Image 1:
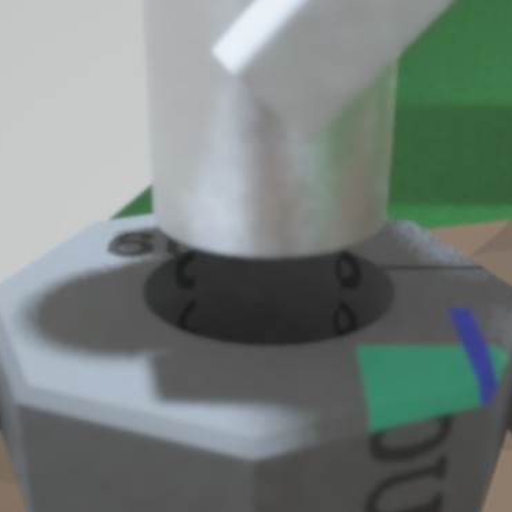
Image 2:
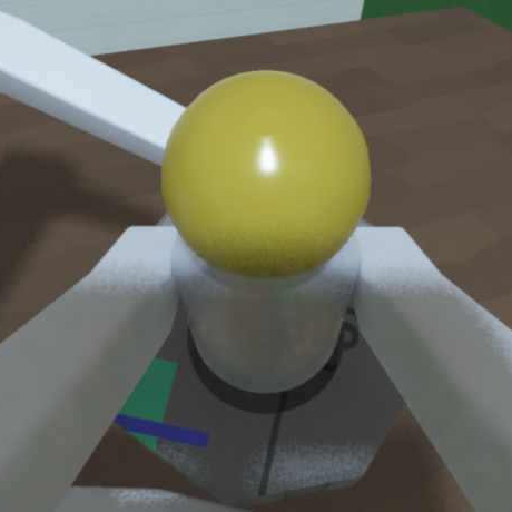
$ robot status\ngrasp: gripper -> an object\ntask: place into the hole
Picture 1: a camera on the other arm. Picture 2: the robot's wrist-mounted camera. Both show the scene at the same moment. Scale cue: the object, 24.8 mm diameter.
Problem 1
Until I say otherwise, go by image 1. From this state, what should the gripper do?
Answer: It's lined up and straight, so guide it straight in.
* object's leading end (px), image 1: (269, 215)
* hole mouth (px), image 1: (269, 286)
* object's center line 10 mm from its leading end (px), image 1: (270, 122)
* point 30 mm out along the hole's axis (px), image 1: (271, 1)
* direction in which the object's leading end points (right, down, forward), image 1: [0.00, 0.88, 0.48]
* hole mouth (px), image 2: (265, 333)
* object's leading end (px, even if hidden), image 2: (265, 319)
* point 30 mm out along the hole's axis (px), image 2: (265, 274)
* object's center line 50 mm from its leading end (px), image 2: (266, 182)
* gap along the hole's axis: 8.3 mm
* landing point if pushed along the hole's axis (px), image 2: (265, 333)
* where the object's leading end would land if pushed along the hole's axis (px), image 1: (269, 286)
